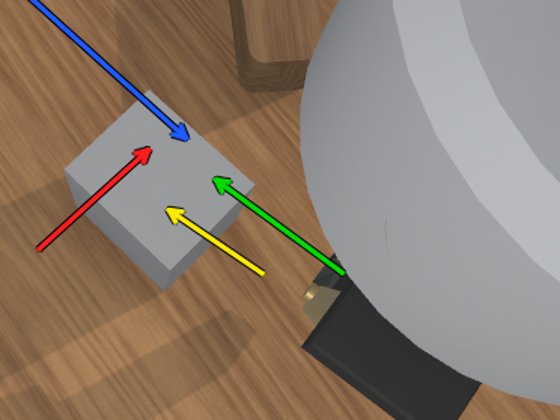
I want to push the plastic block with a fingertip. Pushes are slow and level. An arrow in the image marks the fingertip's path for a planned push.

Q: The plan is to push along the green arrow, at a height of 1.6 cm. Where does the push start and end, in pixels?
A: From (342, 273) to (215, 179)

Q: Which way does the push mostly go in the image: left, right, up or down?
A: left

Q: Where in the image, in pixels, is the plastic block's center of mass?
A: (157, 196)

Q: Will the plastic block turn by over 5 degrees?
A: Yes
